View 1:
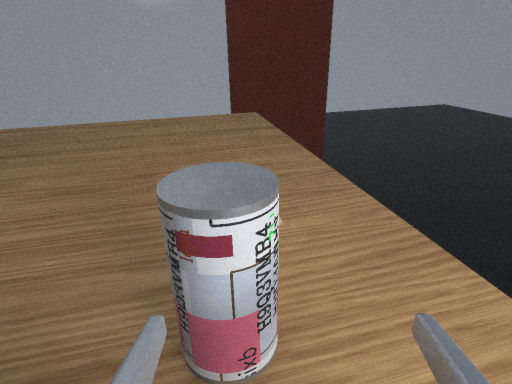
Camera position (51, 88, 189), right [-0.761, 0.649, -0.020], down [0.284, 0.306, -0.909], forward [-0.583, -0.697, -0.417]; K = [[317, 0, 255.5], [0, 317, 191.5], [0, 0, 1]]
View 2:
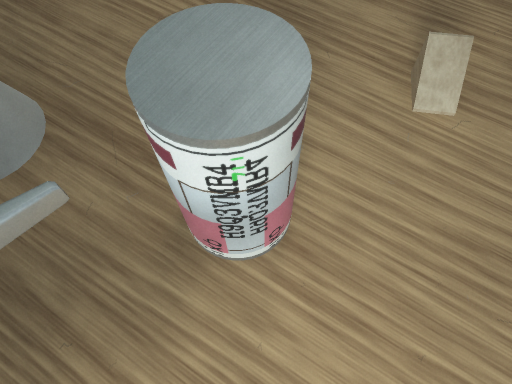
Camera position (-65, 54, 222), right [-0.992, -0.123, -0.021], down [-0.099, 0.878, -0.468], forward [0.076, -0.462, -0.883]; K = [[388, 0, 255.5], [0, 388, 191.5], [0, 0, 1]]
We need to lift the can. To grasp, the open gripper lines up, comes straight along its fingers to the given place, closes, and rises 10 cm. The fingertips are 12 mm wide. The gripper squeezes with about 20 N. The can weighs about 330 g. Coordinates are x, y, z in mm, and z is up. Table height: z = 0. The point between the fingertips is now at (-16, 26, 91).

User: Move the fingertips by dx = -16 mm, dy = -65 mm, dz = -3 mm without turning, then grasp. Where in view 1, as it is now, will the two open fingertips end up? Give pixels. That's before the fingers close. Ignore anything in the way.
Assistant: (140, 244) and (311, 242)

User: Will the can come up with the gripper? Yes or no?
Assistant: Yes

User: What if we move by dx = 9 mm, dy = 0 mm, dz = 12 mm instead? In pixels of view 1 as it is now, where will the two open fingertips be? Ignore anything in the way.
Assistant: (137, 312) and (407, 309)

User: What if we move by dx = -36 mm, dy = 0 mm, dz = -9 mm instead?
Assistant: (238, 298) and (445, 296)

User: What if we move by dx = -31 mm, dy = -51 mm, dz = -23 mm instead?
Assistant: (180, 272) and (343, 271)

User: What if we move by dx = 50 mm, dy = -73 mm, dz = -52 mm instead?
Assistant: (27, 363) and (209, 362)
